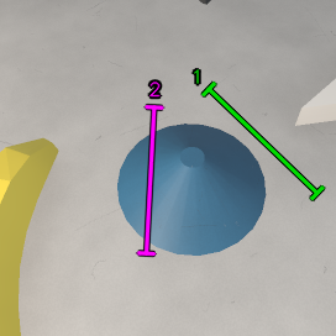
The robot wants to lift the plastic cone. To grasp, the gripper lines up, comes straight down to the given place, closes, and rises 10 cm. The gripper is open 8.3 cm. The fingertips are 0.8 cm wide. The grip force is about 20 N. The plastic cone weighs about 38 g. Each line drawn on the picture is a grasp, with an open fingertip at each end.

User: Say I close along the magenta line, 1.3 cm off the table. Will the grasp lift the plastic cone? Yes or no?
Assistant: No
